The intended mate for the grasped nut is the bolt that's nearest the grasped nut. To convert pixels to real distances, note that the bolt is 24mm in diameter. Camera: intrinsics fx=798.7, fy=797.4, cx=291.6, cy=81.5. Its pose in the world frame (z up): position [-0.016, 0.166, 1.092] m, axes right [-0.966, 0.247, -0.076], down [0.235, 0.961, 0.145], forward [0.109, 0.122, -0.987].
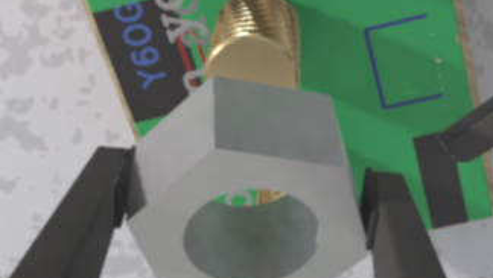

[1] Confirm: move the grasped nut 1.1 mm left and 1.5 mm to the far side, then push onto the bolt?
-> Not yet. Tilt the grasped nut's rear end 7° left and 11° to the near side, pivoting on its leading end. Then make that move, and guide it straight on.
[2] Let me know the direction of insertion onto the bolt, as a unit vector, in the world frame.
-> [0.00, -0.29, -0.96]
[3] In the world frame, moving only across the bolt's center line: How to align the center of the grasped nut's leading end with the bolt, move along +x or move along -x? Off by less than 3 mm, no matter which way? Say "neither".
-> neither
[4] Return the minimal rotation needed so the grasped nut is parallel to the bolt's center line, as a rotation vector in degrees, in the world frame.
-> [12, 2, -1]
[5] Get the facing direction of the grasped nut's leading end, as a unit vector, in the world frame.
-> [0.04, -0.49, -0.87]
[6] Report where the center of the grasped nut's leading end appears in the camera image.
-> (247, 161)
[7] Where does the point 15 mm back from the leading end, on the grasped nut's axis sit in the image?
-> (250, 216)
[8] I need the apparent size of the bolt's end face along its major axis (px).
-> 89
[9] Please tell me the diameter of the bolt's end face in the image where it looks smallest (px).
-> 80
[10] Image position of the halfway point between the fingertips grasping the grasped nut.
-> (250, 174)
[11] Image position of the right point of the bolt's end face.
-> (295, 84)
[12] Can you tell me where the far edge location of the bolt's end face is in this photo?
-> (246, 118)
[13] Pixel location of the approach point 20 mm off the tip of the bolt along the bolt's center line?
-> (246, 117)
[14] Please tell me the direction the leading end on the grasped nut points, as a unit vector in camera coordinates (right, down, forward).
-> [-0.09, -0.59, 0.80]
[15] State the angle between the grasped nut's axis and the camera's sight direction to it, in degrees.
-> 42
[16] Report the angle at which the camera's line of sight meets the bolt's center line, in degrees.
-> 25
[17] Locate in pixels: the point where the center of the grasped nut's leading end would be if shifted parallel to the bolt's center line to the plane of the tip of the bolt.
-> (256, 74)
